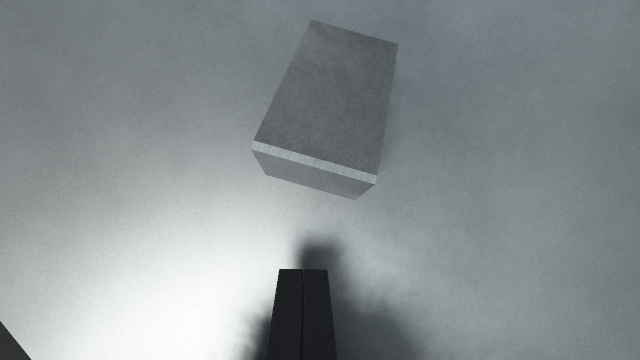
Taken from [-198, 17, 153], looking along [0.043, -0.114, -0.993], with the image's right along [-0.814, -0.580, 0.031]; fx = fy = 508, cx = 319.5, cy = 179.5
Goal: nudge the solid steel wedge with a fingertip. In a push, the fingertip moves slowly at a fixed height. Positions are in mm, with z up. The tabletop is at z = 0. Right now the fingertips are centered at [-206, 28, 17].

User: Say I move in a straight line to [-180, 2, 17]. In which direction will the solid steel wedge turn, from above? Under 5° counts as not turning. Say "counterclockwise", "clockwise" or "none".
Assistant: clockwise

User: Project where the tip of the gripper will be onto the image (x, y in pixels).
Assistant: [281, 158]

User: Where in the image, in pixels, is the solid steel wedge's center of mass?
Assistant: [328, 120]

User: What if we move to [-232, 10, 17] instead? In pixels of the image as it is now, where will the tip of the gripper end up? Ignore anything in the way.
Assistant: [421, 296]

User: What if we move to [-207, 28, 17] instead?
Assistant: [306, 297]
